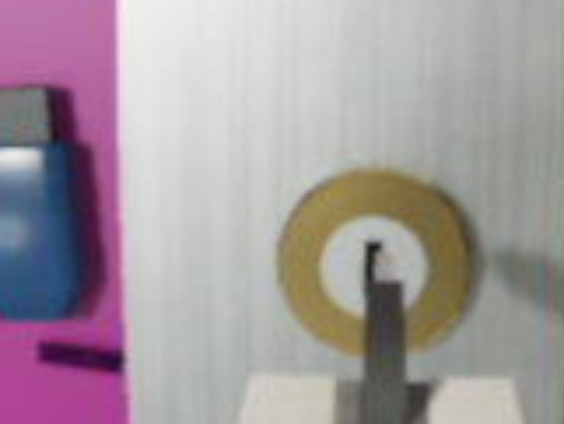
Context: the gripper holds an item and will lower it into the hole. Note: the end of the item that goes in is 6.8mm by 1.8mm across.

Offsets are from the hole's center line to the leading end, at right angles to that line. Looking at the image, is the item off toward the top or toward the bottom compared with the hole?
It's off toward the top of the image.
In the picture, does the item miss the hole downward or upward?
It misses upward in the picture.
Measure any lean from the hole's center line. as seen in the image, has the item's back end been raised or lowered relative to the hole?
it's been lowered.
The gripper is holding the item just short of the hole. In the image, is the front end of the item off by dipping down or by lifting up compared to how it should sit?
up
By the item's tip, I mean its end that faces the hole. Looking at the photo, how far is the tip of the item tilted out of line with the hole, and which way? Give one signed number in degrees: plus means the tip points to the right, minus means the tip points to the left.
-2°
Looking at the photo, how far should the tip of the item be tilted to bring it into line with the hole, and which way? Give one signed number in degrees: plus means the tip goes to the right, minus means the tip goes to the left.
2°
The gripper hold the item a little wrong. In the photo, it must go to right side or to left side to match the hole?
Left side
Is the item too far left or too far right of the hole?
right
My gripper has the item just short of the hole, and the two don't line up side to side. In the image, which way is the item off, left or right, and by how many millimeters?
Right, 2.5 mm
